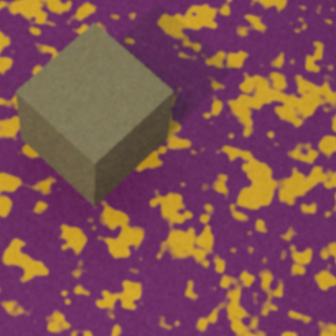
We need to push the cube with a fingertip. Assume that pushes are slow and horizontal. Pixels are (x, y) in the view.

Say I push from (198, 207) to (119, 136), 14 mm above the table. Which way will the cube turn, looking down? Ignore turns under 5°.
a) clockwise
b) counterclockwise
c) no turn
c
